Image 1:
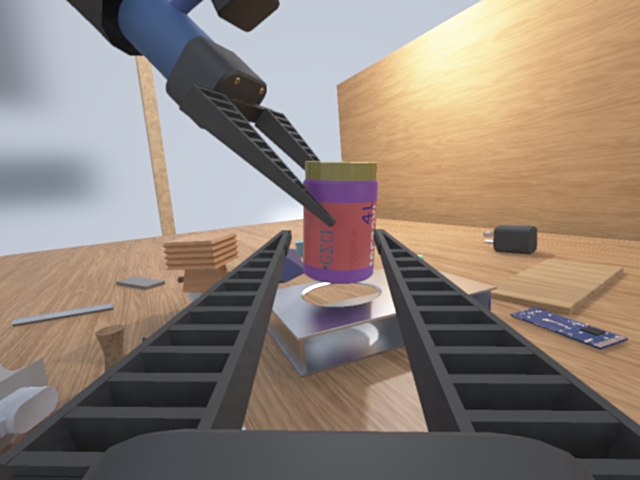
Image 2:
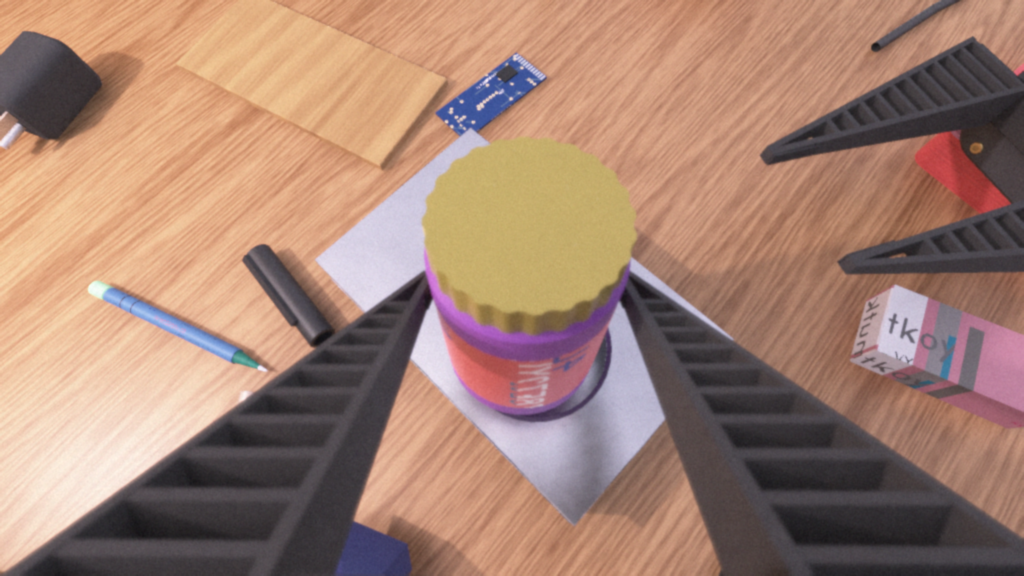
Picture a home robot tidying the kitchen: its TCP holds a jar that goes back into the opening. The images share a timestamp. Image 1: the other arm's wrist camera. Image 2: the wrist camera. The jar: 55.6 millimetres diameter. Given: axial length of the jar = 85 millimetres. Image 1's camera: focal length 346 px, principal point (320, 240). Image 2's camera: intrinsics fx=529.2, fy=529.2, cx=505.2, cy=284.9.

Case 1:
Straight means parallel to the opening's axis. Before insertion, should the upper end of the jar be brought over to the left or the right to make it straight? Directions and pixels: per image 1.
left

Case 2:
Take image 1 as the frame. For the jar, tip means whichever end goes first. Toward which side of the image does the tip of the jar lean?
Left

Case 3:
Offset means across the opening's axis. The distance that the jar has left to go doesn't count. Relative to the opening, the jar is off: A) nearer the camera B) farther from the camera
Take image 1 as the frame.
B

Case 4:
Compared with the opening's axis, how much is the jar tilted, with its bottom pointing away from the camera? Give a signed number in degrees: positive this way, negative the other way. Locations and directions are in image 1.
4

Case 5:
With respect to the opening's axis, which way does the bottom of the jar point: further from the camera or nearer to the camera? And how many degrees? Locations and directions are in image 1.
4° further

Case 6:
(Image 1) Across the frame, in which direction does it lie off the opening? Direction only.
left
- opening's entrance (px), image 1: (341, 292)
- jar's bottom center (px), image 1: (338, 272)
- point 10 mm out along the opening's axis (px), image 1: (340, 279)
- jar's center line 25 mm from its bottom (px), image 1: (338, 241)
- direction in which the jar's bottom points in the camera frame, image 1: [-0.01, 0.97, 0.23]
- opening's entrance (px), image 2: (535, 344)
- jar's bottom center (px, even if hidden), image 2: (521, 344)
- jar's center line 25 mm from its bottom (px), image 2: (522, 318)
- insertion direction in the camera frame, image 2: [0.04, 0.36, 0.93]
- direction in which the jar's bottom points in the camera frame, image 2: [0.00, 0.47, 0.89]
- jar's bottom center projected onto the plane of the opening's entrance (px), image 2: (521, 353)
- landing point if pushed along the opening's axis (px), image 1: (339, 289)

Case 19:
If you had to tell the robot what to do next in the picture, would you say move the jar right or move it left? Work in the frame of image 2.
I'd say move it right.

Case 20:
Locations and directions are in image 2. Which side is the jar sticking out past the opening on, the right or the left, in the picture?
left

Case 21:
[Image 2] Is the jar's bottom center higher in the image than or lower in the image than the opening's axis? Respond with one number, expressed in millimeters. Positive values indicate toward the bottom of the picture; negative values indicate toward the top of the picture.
3.6

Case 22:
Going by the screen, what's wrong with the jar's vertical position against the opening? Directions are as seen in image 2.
It's low
